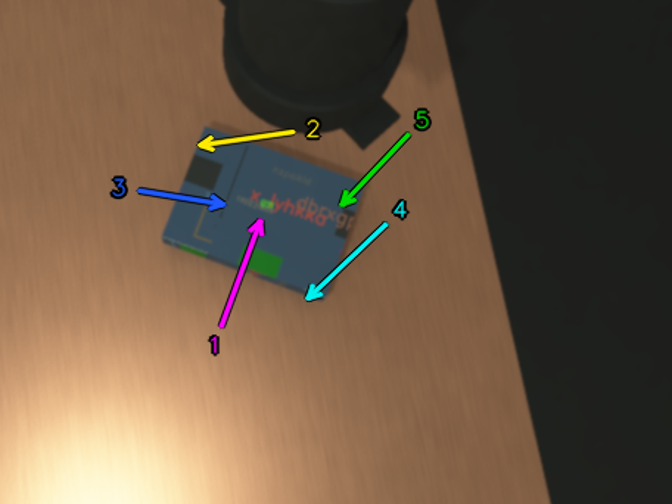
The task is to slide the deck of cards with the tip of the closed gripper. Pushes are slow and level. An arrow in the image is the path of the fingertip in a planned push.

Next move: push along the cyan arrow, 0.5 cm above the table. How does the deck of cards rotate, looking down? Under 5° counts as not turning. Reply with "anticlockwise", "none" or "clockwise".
clockwise
